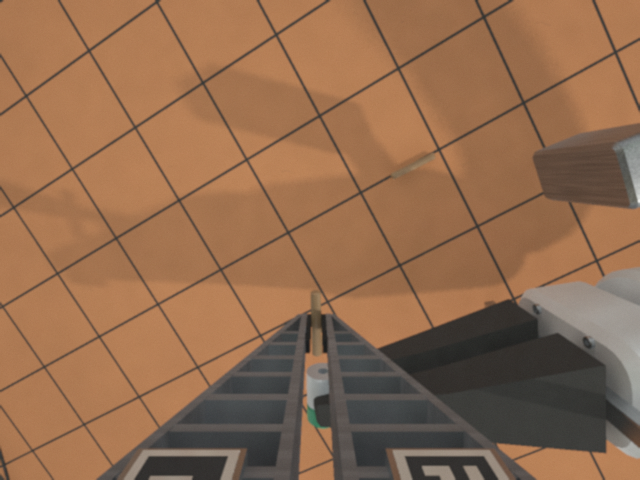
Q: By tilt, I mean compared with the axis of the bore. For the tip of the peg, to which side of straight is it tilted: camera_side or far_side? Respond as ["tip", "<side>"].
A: ["tip", "far_side"]
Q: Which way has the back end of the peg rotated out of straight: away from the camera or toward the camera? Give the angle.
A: Toward the camera, 4°
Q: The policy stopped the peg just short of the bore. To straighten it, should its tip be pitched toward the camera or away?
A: Its tip should be pitched toward the camera.
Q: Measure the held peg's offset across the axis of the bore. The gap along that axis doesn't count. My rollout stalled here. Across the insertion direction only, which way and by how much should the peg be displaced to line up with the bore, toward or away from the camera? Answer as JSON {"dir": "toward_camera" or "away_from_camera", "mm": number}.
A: {"dir": "toward_camera", "mm": 1.7}
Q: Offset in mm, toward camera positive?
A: -1.7 mm
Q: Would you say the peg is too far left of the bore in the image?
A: Yes
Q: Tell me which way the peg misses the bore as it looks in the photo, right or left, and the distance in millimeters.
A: Left, 2.5 millimeters
